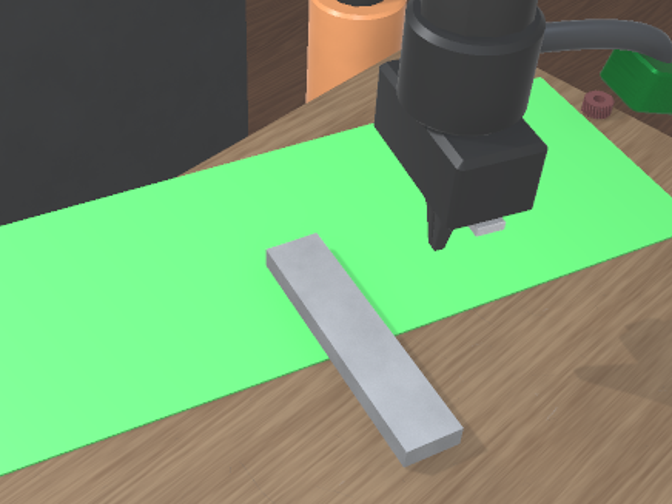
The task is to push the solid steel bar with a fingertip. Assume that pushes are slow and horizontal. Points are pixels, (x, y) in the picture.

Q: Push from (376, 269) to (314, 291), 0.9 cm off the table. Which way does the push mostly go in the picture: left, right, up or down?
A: left

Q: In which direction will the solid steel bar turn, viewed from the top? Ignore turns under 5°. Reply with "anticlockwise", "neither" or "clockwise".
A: anticlockwise
